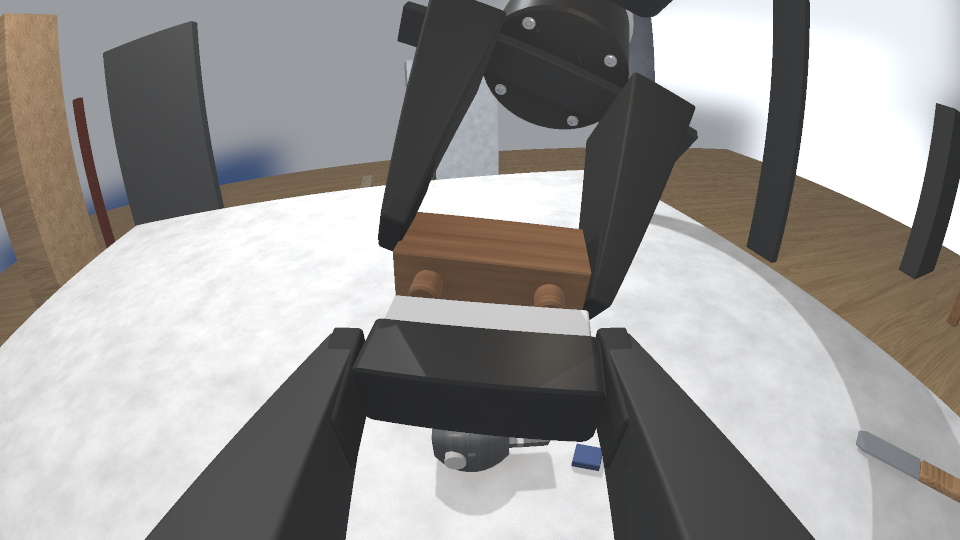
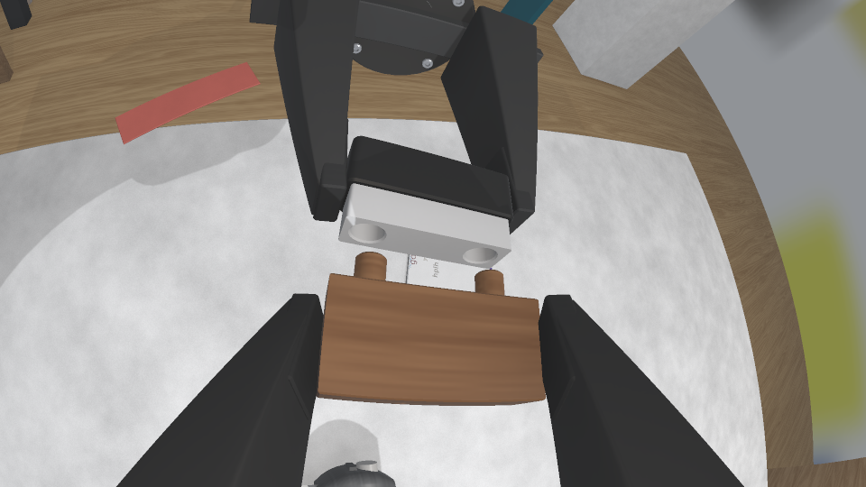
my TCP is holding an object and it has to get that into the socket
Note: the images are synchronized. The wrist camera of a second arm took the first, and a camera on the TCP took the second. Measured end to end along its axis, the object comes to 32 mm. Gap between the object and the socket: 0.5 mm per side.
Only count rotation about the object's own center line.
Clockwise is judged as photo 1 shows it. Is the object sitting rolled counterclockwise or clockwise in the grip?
Counterclockwise

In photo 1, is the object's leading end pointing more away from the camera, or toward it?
Toward
